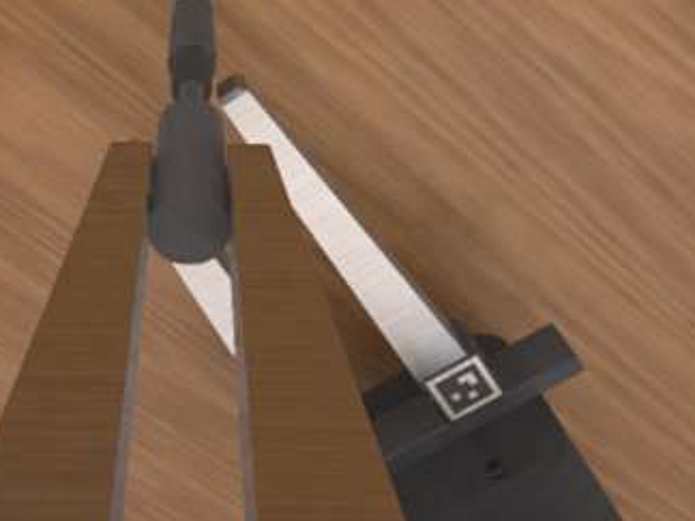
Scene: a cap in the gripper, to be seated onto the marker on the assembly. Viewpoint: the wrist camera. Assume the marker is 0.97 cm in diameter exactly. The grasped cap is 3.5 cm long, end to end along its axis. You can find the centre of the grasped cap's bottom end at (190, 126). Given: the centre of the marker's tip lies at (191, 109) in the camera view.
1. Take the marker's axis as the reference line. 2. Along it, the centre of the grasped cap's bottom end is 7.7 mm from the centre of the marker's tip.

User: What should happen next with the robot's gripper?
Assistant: It's lined up and straight, so slide it straight on.
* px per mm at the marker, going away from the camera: 4.5
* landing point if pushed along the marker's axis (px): (191, 109)
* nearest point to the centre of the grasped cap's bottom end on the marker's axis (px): (190, 126)
